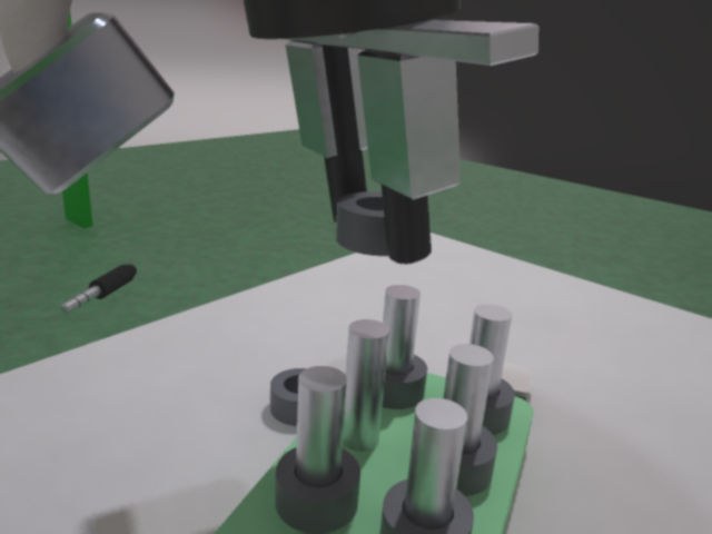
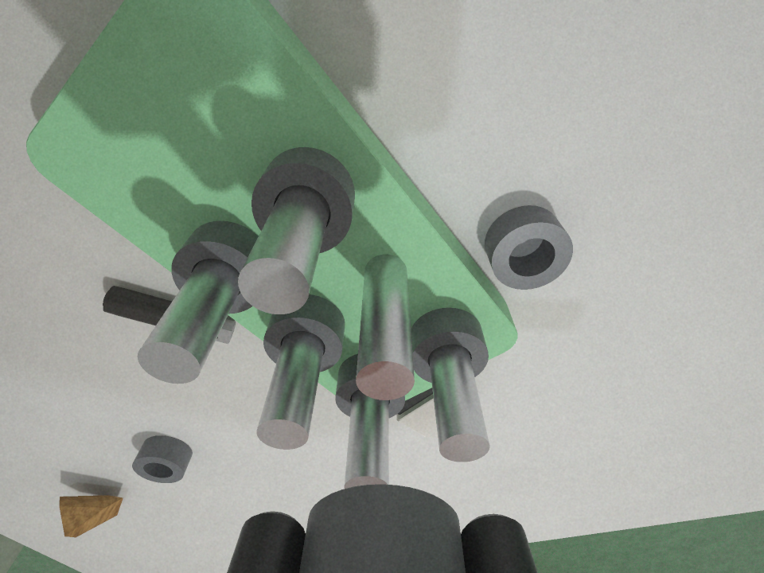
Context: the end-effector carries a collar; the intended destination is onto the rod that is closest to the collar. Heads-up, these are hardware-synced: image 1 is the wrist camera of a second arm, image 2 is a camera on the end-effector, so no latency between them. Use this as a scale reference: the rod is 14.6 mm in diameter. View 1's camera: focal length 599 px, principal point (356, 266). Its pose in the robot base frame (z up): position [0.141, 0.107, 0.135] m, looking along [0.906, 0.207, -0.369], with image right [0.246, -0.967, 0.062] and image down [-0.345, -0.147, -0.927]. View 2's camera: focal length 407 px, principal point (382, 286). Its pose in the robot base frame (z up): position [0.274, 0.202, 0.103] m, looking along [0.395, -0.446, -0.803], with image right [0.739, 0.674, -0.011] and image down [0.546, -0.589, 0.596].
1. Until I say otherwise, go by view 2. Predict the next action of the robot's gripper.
It's lined up and straight, so guide it straight on.
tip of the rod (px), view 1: (368, 328)
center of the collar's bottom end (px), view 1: (376, 241)
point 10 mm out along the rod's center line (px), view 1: (370, 303)
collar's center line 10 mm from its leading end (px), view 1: (378, 212)
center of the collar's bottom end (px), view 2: (383, 523)
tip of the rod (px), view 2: (385, 381)
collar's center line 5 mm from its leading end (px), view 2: (382, 553)
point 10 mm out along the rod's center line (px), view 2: (385, 415)
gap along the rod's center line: 0.033 m
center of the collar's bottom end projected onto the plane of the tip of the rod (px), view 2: (384, 382)
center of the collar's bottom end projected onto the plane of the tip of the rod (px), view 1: (369, 328)
